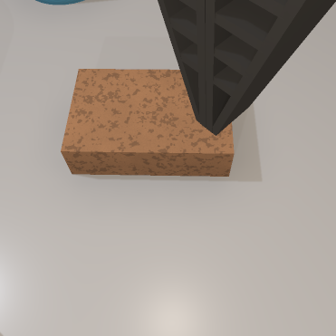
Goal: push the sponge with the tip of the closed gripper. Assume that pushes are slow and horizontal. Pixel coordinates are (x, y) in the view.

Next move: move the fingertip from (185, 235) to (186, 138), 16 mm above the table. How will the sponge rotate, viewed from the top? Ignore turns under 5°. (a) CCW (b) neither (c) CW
a

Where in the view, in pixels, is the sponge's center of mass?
(151, 121)

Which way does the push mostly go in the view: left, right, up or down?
up
